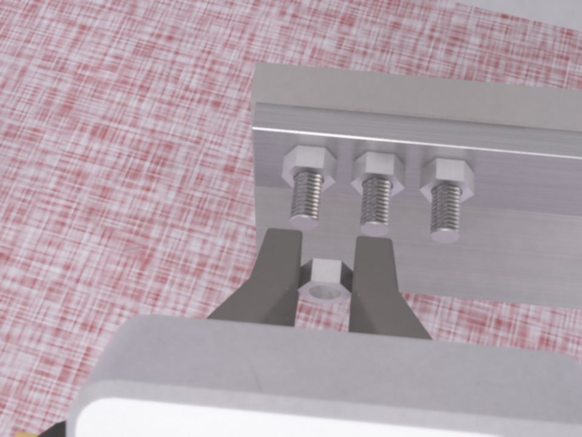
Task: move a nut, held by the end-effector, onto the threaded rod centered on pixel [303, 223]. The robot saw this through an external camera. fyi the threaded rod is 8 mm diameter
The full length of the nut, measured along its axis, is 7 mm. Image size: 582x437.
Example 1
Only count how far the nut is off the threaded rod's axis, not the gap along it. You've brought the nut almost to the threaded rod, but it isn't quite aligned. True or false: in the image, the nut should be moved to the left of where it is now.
True

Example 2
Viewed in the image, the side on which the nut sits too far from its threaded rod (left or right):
Right

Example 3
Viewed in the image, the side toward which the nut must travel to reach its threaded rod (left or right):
Left

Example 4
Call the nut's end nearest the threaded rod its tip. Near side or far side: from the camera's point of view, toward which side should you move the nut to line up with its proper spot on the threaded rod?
Near side

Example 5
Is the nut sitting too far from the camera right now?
Yes
